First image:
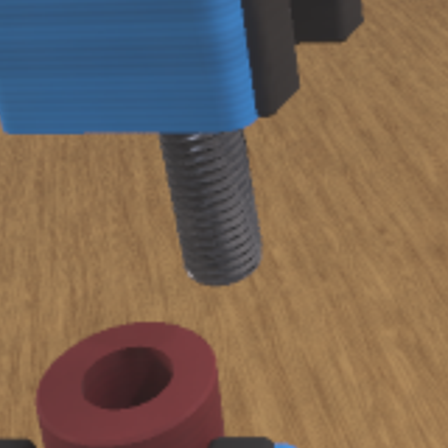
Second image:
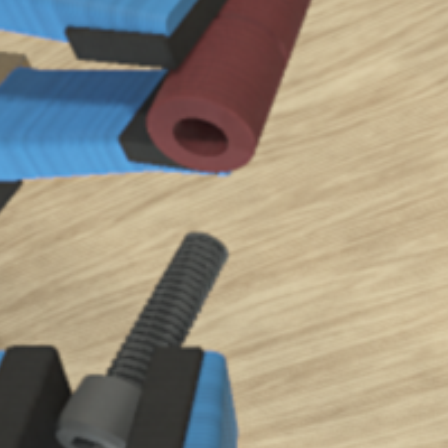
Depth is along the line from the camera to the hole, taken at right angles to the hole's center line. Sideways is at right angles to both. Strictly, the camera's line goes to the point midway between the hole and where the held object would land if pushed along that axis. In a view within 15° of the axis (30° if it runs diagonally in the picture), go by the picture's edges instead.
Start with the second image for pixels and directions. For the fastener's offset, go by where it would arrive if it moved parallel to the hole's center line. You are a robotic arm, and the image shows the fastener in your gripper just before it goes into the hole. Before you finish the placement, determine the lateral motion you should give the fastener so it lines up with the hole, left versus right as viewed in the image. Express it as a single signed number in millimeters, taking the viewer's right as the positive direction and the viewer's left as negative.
-7.5 mm

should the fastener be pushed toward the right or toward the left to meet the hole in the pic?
toward the left

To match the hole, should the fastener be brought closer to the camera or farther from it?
Closer

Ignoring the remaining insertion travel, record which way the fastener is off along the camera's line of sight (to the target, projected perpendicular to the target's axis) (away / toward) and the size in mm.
Away, 7.9 mm

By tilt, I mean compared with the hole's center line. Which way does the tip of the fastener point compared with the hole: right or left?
Right

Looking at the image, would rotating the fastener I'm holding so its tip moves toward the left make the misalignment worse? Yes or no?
No

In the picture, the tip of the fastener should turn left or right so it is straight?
left
